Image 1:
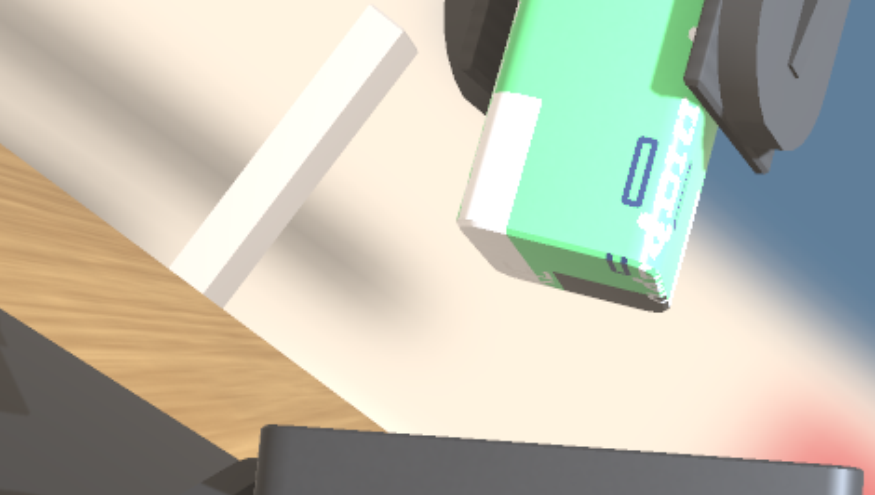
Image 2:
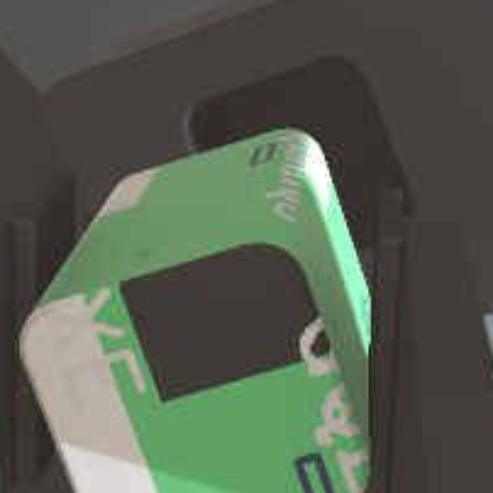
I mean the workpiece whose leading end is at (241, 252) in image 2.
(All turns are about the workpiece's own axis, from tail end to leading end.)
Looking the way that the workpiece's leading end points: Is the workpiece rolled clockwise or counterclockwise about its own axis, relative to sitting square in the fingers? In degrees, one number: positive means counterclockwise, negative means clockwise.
20.3
